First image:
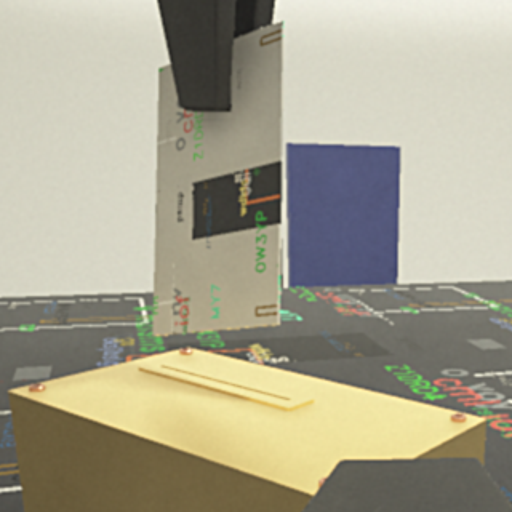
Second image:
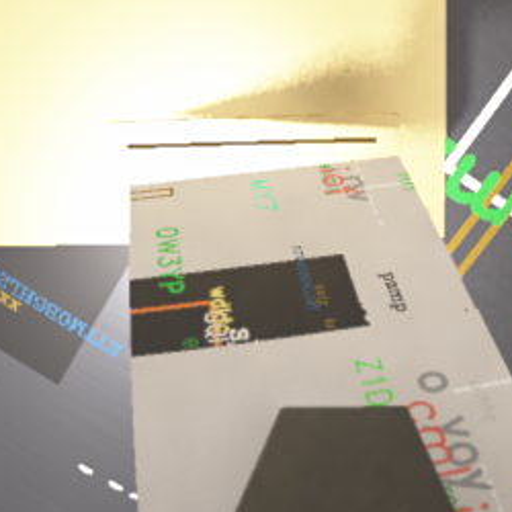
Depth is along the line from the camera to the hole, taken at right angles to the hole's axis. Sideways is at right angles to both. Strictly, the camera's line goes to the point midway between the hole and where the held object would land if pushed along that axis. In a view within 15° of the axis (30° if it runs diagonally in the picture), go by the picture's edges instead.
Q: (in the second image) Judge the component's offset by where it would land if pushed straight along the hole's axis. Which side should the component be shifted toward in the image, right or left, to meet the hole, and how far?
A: Left, 5.1 mm
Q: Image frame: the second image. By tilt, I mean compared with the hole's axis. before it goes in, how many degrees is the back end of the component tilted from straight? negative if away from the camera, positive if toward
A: -10.9°
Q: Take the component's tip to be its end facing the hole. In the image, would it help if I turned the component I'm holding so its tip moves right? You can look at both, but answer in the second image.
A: Yes
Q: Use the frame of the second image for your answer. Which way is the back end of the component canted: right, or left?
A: It's canted right.
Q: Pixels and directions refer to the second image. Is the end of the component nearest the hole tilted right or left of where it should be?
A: left
